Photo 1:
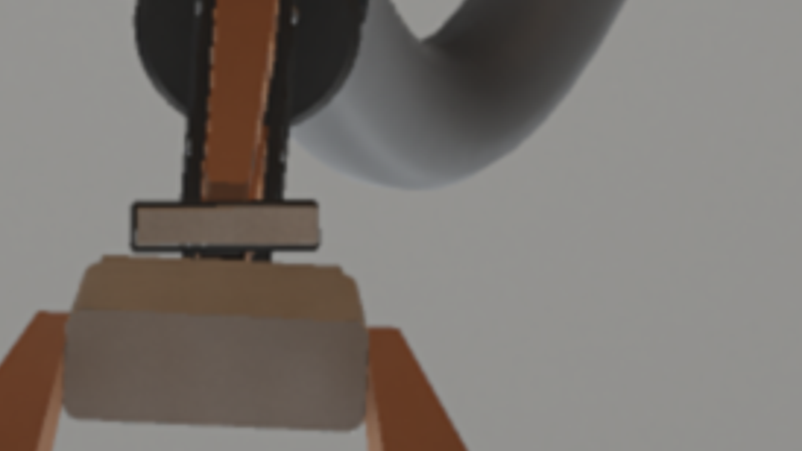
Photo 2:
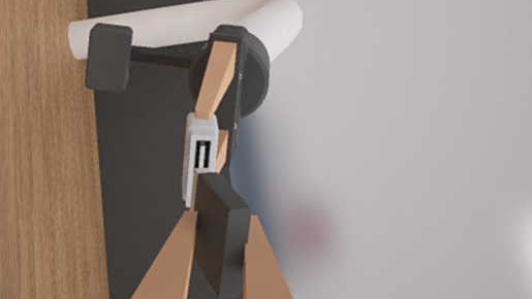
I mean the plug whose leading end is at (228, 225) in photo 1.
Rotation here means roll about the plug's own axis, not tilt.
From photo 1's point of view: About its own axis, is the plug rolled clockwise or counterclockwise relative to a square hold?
Counterclockwise
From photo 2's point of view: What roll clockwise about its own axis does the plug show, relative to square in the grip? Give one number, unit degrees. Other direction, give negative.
+2.8
